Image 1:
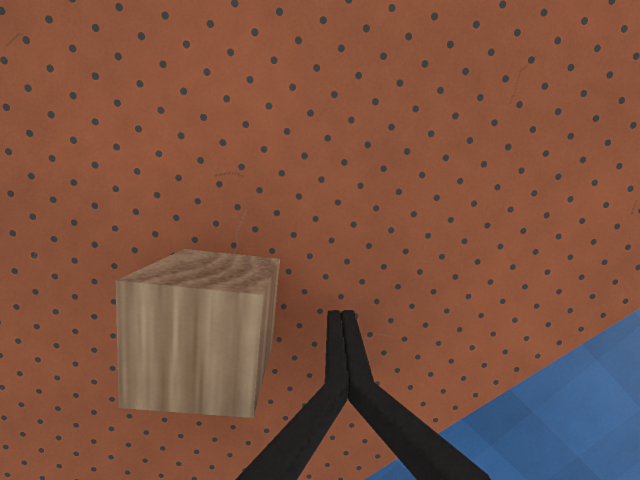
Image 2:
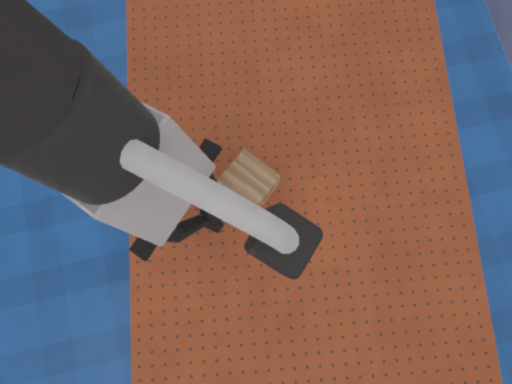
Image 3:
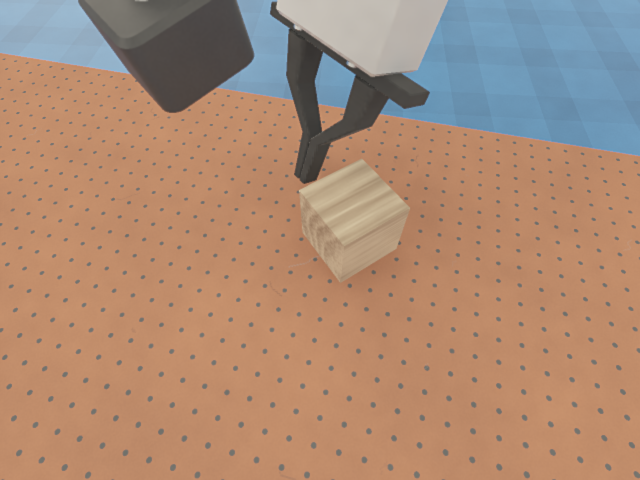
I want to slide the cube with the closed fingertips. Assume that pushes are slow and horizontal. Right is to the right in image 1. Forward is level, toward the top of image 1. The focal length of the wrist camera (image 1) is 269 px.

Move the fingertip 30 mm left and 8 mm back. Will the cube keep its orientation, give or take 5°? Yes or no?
No
